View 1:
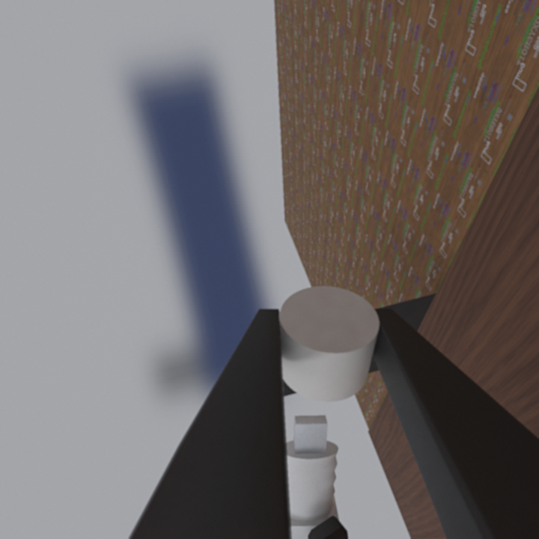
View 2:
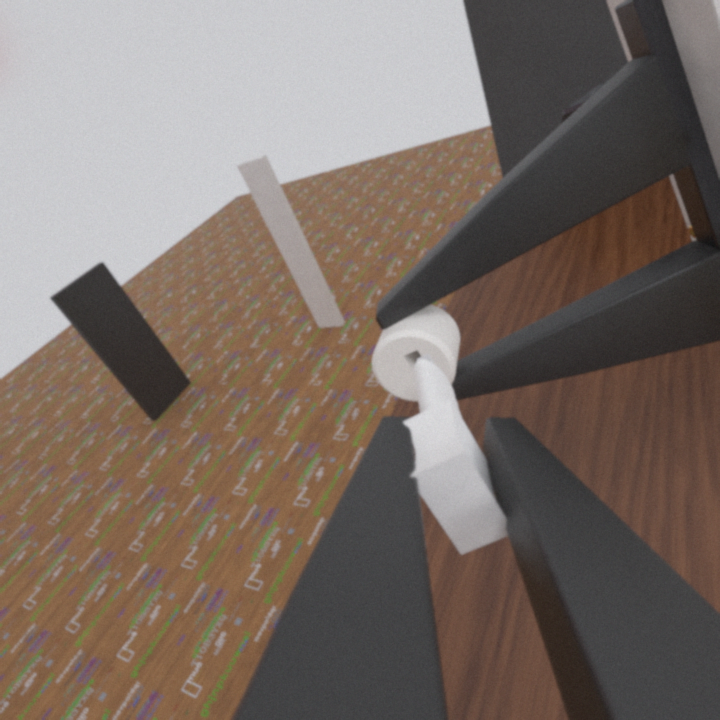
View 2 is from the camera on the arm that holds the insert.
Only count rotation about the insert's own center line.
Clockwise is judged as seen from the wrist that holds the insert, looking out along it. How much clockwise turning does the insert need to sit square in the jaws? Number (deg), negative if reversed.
31
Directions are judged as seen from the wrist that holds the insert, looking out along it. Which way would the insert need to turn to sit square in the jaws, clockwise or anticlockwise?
clockwise
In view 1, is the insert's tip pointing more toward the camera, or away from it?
toward
